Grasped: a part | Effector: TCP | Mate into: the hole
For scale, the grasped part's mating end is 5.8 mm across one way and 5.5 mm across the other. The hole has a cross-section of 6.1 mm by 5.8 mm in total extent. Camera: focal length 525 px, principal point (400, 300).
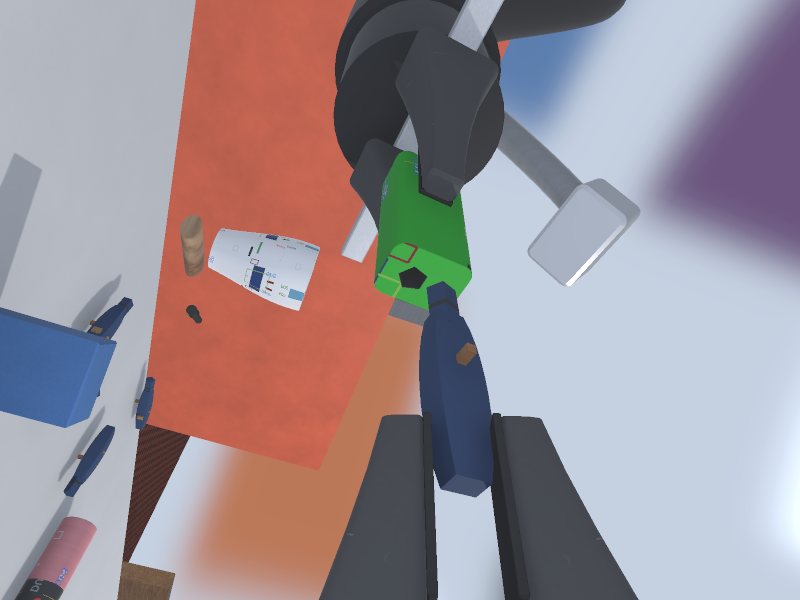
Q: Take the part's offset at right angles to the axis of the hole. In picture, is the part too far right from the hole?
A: Yes

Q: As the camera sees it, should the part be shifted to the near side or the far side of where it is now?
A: the far side

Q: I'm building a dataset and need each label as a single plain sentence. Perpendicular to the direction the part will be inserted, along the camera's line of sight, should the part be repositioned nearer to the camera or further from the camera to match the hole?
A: It should be repositioned further from the camera.

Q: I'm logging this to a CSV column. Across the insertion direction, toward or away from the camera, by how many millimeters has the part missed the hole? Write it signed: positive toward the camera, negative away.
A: 4.7

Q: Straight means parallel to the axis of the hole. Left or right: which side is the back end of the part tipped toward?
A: Right

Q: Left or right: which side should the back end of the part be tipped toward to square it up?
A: Left

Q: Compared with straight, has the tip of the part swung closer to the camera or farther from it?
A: closer
